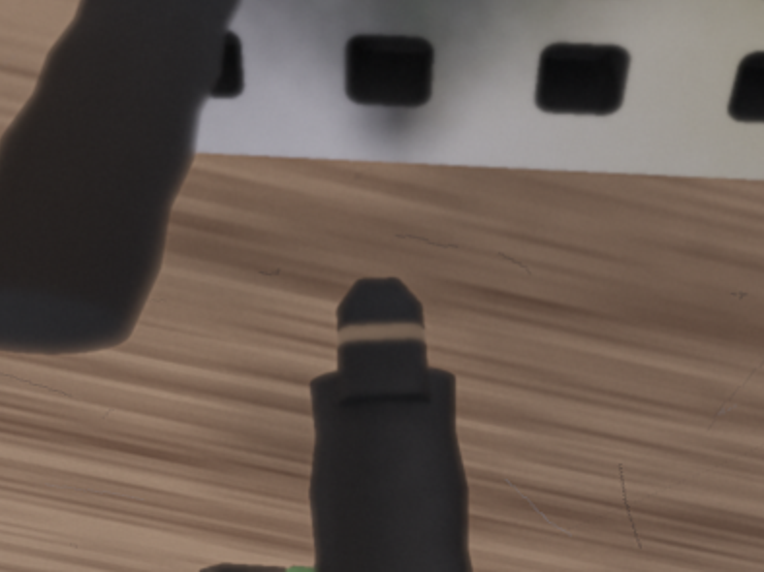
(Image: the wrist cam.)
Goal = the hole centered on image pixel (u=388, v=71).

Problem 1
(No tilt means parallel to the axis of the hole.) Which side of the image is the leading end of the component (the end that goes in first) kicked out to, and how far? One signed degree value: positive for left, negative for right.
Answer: 6°
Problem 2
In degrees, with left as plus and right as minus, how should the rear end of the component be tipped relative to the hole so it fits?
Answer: +6°
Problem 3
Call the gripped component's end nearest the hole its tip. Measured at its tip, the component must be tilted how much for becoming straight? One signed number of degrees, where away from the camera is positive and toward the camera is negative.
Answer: +8°
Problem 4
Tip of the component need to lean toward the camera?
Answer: No
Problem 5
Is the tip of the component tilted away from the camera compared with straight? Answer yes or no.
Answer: no
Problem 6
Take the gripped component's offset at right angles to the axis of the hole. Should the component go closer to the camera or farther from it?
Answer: Closer
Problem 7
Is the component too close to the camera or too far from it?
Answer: Too far
